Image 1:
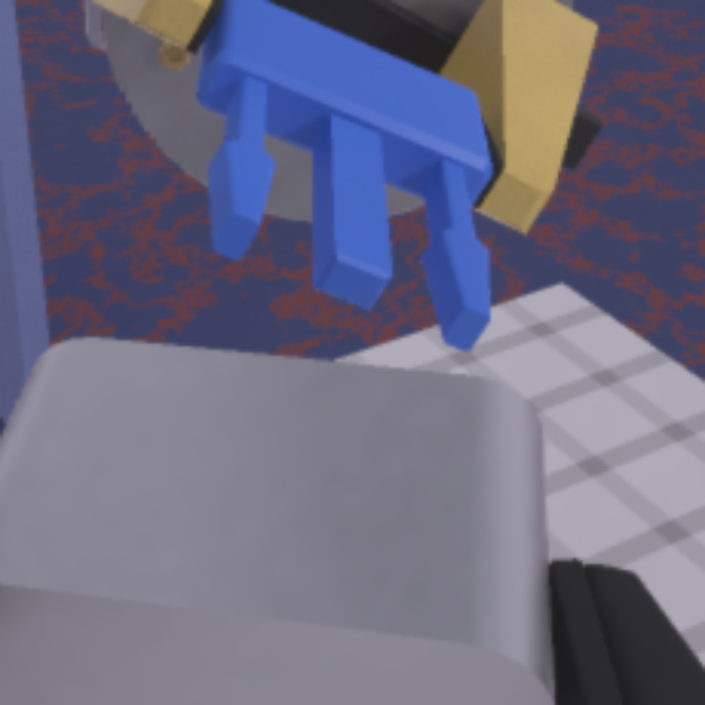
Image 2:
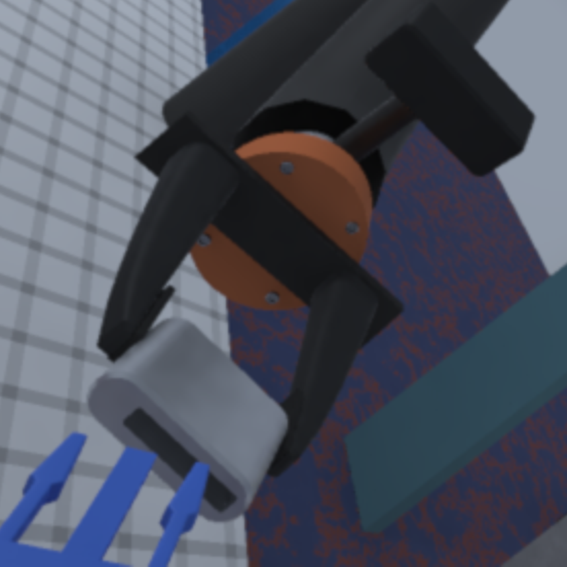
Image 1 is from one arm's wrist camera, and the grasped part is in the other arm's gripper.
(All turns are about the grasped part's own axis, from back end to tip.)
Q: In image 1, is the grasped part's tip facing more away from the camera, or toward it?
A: Toward
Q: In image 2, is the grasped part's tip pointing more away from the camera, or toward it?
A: Away
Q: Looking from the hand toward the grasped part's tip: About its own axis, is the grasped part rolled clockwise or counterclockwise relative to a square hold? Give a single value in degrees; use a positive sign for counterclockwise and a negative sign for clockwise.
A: -3
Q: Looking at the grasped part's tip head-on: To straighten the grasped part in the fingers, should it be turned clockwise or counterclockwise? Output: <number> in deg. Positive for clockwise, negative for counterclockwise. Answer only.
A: 3
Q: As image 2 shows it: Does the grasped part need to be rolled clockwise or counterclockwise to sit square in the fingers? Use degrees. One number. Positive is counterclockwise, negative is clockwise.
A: 3
